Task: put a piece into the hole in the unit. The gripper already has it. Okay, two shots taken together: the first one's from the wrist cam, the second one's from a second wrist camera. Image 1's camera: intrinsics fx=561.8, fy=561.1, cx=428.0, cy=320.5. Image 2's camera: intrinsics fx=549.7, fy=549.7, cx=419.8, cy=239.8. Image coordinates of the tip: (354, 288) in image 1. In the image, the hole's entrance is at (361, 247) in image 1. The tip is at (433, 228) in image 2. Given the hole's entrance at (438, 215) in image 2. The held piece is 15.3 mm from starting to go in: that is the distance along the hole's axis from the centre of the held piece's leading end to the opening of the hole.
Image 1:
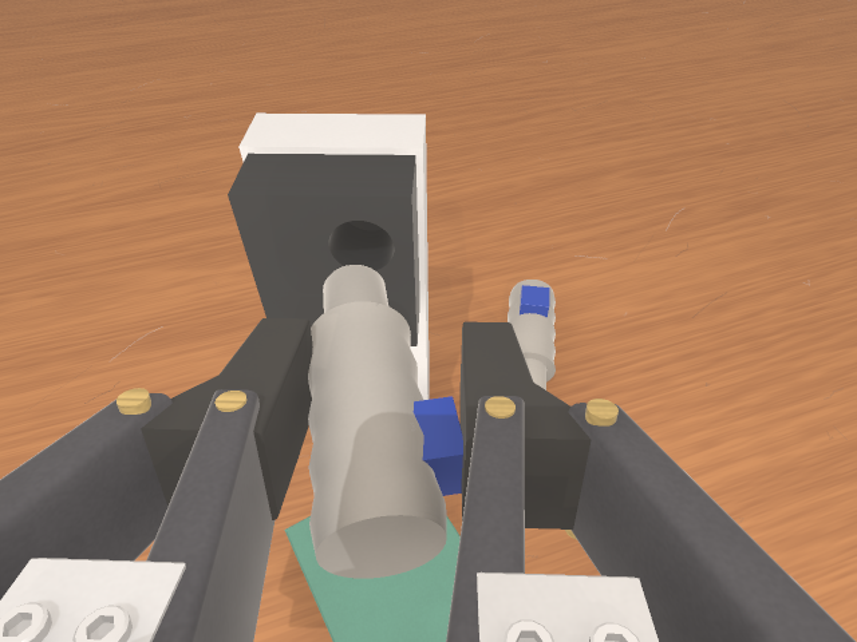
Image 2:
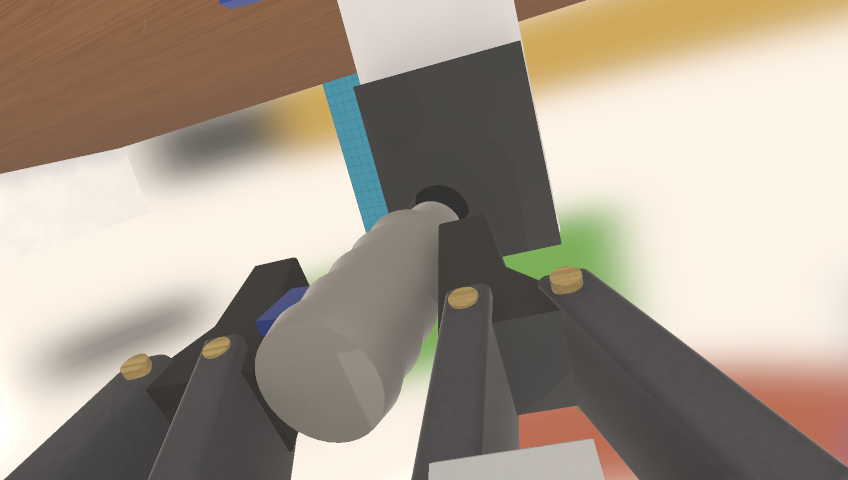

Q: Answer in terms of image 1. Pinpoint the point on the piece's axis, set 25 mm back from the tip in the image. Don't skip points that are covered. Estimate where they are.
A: (362, 363)
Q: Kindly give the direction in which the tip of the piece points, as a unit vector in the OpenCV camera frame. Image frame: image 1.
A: [-0.16, -0.67, 0.72]
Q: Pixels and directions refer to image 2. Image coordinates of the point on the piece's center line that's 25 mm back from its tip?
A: (402, 270)
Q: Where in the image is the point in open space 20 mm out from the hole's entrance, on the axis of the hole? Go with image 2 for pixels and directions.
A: (432, 234)
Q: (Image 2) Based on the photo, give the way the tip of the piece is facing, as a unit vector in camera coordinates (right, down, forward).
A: [0.28, -0.37, 0.89]
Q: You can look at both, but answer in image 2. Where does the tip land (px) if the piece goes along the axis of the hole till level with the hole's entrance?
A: (438, 214)
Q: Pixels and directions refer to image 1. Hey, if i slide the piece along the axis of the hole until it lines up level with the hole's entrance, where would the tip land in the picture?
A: (361, 247)
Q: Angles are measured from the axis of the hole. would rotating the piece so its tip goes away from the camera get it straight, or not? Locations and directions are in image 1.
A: no
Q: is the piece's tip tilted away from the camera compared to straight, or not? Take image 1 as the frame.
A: yes
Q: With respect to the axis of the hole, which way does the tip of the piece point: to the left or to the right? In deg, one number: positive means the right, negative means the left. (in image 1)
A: -10
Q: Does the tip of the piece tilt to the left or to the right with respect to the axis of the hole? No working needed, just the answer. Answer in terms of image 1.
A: left
